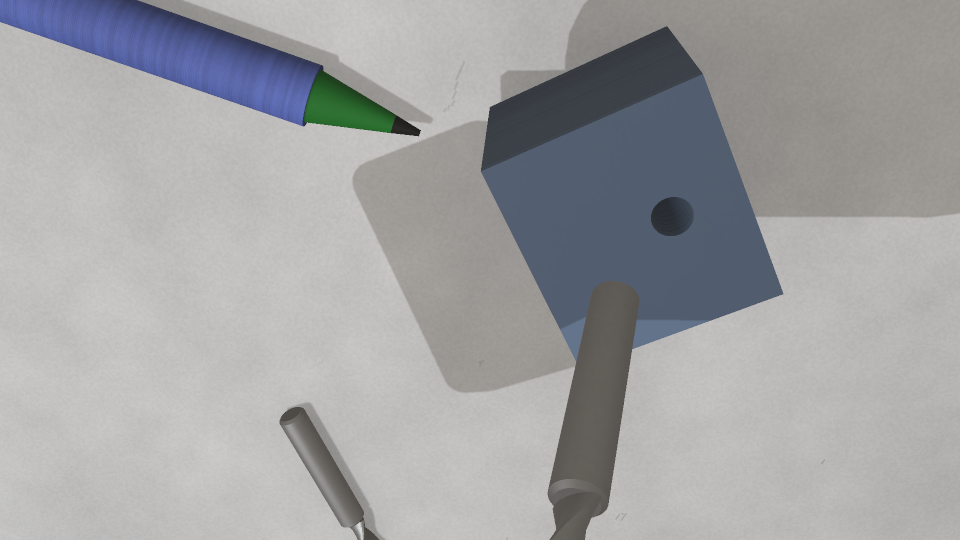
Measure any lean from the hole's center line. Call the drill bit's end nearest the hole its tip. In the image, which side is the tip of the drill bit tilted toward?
Right
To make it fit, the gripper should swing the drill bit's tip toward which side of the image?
Left
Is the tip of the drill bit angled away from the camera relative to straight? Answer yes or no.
no
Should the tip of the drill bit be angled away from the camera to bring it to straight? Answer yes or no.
yes
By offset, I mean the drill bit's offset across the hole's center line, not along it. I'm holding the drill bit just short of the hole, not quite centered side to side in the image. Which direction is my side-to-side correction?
Rightward.
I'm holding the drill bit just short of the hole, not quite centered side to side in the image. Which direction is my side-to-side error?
Leftward.
